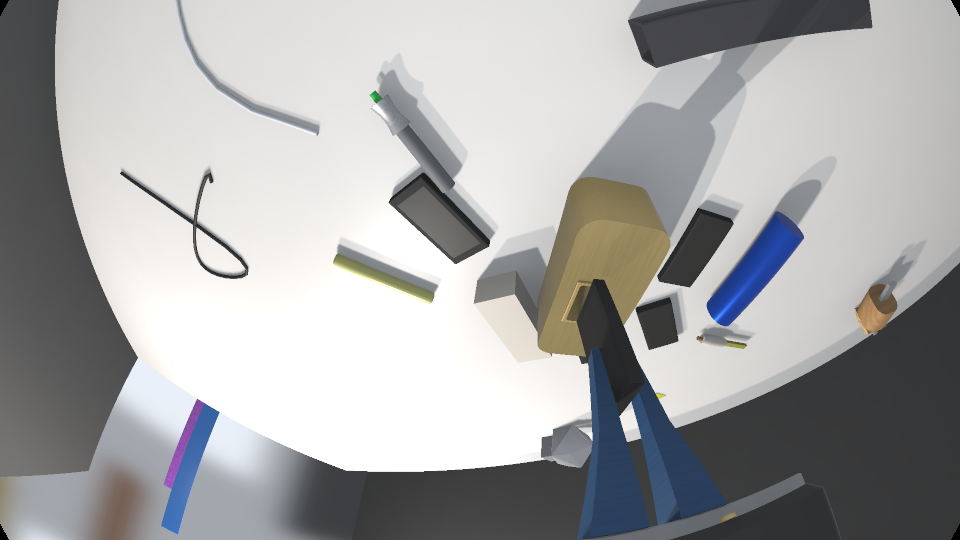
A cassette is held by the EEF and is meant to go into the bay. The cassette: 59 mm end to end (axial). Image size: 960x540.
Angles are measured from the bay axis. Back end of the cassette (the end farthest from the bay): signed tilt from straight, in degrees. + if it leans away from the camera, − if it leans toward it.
-8°
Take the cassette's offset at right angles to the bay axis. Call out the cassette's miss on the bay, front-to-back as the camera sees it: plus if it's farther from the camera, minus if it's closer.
-16.3 mm
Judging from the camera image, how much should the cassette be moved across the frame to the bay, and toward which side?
5.4 mm toward the left
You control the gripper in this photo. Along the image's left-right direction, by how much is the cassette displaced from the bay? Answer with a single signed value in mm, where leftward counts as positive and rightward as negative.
-5.4 mm
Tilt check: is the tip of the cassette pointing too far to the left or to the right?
left
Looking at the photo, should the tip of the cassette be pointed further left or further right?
It should be pointed further right.
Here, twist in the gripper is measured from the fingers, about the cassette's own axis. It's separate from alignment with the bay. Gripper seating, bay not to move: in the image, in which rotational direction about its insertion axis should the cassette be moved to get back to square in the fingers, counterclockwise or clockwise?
Counterclockwise
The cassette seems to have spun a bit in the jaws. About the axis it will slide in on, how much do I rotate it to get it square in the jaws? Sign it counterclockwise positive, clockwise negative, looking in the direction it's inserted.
7°
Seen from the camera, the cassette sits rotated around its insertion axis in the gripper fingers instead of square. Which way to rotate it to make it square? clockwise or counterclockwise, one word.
counterclockwise
